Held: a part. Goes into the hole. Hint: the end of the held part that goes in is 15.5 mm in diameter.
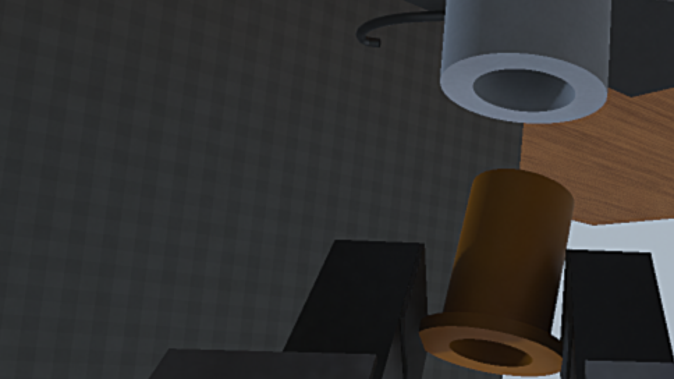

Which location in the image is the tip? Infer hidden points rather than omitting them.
[523, 195]

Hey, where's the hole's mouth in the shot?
[524, 91]

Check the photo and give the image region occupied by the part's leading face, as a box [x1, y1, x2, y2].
[472, 168, 574, 220]

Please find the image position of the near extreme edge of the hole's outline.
[525, 69]

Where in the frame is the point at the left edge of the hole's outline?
[472, 87]

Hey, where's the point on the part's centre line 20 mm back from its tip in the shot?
[497, 320]

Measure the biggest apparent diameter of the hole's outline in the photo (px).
103 px

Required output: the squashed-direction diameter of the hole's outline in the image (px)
42 px

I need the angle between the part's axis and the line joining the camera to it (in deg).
62.8 degrees

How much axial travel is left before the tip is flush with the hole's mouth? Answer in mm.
19 mm

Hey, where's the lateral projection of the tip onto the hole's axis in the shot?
[517, 208]

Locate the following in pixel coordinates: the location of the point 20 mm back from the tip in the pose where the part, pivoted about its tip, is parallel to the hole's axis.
[515, 328]

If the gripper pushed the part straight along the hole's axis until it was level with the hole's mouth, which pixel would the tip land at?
[530, 73]

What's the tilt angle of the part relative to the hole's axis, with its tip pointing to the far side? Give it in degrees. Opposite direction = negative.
10.8

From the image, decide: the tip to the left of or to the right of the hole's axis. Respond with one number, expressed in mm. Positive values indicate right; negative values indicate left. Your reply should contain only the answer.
1

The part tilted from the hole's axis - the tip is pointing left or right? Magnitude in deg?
right, 7.4 degrees

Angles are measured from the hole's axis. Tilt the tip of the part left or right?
Left

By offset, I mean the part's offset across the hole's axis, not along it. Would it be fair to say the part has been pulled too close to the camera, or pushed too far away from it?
pulled

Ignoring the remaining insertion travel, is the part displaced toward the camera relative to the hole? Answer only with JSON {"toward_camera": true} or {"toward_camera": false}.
{"toward_camera": true}

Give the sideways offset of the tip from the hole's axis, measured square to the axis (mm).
7 mm
